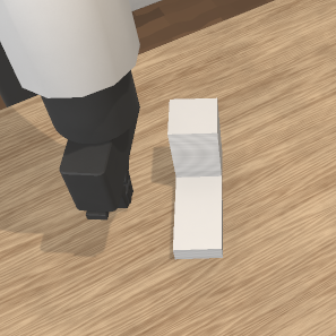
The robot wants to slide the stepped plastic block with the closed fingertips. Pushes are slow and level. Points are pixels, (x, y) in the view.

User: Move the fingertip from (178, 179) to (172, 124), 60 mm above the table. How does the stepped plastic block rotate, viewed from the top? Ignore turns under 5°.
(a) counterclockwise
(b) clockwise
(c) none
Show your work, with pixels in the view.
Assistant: In the view, it goes mostly up.
The center of mass is at (197, 165). Projected to the push's height, it's at (193, 134).
The push's line passes left of the center of mass.
Pushing up, left of the center of mass, turns it clockwise.
Answer: b
